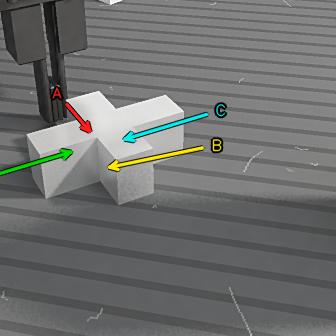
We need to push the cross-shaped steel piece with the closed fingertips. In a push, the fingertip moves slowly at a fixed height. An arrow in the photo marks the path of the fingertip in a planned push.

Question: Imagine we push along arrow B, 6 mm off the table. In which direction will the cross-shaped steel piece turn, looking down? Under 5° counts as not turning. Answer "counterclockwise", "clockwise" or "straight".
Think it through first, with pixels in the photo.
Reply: The push goes from [202, 147] to [109, 167].
In the photo, it goes mostly left.
The center of mass is at [108, 144]. Projected to the push's height, it's at [108, 155].
The push's line passes below the center of mass.
Pushing left, below the center of mass, turns it clockwise.
Answer: clockwise
